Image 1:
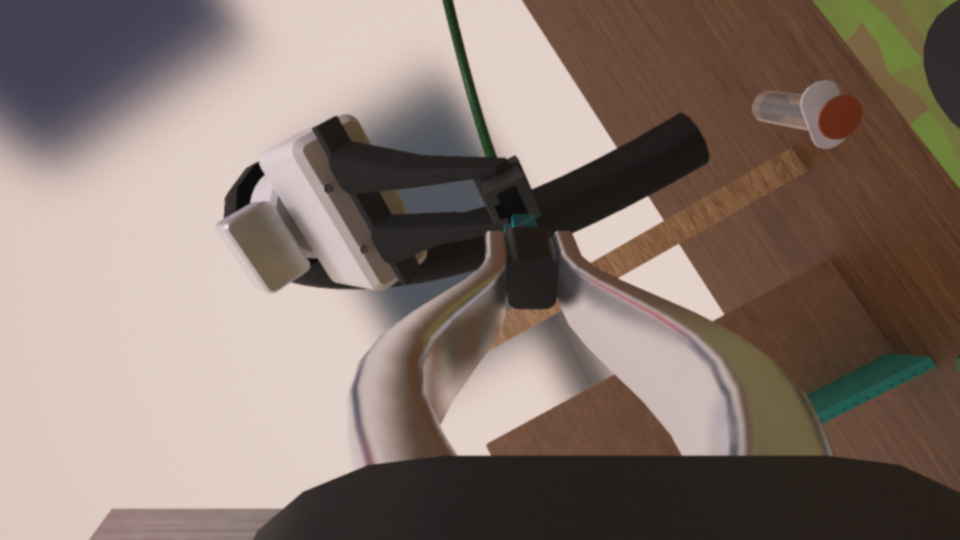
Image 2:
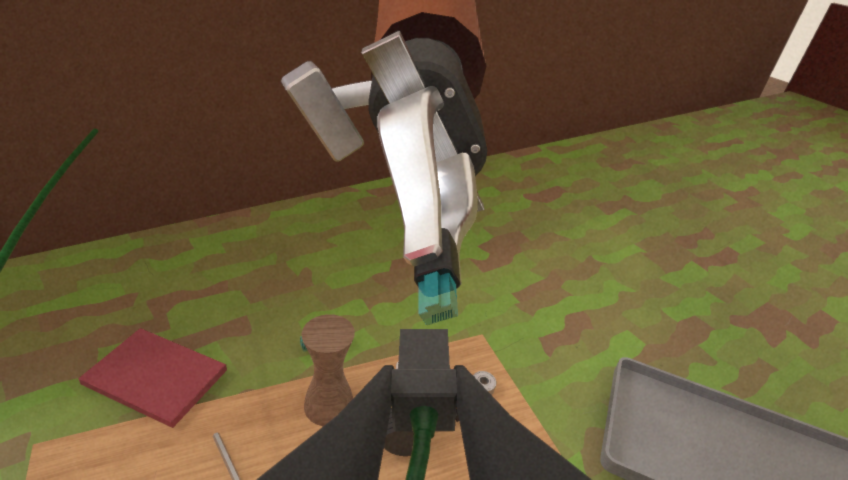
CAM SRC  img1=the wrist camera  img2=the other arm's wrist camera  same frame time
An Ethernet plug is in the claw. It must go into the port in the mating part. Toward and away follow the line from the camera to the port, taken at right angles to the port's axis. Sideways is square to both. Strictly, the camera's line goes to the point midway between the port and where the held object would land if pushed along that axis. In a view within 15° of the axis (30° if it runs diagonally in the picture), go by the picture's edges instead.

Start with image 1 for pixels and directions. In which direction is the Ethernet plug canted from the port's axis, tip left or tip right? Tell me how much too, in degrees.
5° right
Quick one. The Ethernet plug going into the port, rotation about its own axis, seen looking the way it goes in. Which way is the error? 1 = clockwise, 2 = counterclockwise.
1
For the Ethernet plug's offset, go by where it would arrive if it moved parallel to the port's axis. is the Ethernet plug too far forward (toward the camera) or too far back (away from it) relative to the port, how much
too far back, 4.7 mm
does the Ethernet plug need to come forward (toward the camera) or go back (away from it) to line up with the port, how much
forward, 4.7 mm
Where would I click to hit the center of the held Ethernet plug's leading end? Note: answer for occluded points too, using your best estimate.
(522, 231)
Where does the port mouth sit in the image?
(513, 206)
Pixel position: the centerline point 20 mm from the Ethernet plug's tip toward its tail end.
(527, 257)
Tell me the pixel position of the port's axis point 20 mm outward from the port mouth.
(523, 225)
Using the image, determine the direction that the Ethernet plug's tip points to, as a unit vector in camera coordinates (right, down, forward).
[0.00, -0.40, 0.92]
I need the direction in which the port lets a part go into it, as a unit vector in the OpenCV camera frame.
[-0.08, -0.37, 0.93]
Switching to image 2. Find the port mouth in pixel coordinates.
(423, 344)
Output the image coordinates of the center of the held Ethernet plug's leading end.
(438, 315)
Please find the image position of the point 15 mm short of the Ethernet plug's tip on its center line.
(437, 283)
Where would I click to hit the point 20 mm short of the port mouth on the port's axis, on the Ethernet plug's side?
(423, 301)
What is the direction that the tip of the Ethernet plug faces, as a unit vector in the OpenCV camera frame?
[0.00, 0.66, -0.75]
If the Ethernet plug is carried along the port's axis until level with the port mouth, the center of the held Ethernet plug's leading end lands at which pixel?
(439, 342)
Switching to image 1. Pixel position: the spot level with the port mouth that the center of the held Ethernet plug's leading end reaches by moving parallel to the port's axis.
(516, 220)
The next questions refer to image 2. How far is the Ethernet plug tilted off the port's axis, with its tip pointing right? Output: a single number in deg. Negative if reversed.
0
